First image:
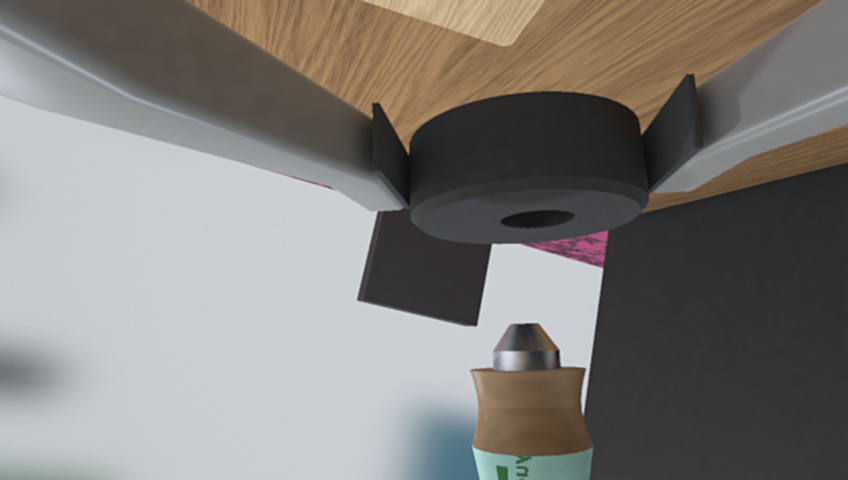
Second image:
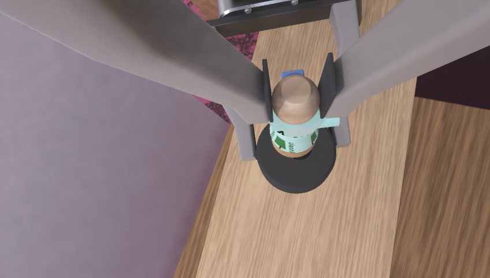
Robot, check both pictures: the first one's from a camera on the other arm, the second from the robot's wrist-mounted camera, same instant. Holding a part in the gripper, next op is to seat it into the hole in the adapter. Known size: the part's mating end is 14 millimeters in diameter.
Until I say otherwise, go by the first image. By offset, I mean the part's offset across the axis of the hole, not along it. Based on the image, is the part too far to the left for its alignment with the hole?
Yes
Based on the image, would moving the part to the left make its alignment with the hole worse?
Yes
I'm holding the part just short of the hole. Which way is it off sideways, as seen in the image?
Left.
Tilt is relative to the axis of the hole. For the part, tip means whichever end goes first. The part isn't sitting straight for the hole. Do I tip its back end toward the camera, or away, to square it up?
Toward
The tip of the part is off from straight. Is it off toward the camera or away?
toward
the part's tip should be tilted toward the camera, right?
no
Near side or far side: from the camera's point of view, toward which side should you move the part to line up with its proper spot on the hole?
Near side
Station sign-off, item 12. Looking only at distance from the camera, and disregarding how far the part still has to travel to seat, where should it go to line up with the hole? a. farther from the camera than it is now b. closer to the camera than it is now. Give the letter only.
b
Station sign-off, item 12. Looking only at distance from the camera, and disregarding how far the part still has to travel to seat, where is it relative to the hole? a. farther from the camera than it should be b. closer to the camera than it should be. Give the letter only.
a
